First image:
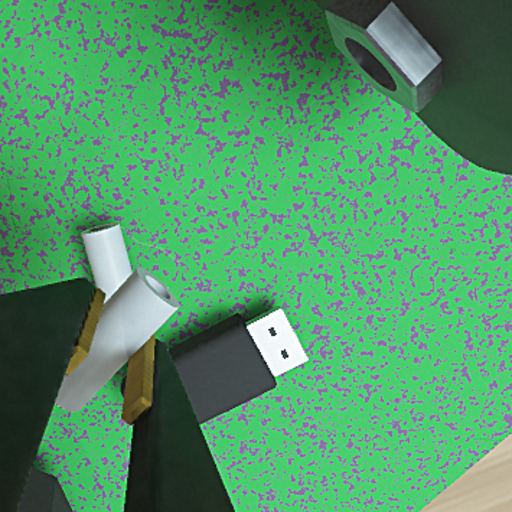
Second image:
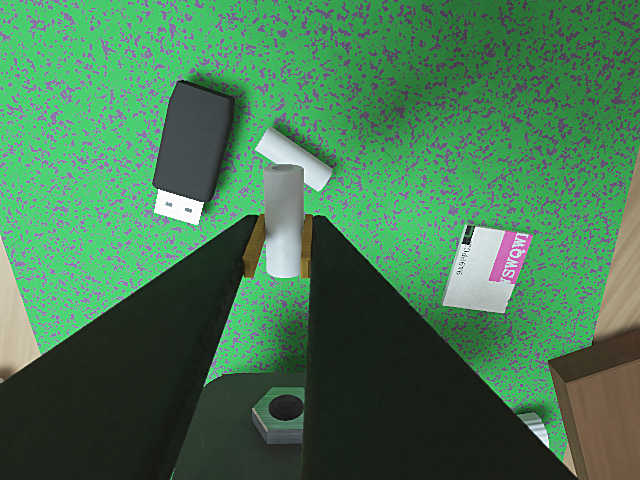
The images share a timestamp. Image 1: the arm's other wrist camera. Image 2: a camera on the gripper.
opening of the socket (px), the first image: (370, 65)
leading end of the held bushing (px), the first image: (158, 287)
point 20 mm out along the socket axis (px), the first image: (261, 179)
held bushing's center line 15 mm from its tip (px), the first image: (94, 355)
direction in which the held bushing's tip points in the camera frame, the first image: [0.67, -0.69, -0.28]
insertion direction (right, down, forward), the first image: [0.68, -0.68, -0.28]
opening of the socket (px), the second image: (286, 407)
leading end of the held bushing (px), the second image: (285, 269)
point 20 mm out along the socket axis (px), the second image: (285, 344)
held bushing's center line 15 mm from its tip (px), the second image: (284, 207)
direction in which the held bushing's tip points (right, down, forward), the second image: [-0.01, 0.93, 0.38]
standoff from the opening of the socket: 41.4 mm
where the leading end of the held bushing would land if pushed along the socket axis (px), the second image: (287, 409)
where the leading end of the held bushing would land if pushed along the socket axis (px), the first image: (370, 63)
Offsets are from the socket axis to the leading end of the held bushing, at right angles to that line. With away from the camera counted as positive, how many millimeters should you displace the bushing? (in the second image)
0.9 mm
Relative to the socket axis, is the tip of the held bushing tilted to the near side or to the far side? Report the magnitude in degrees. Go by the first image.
0°
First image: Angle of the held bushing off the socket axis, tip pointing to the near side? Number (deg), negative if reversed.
0
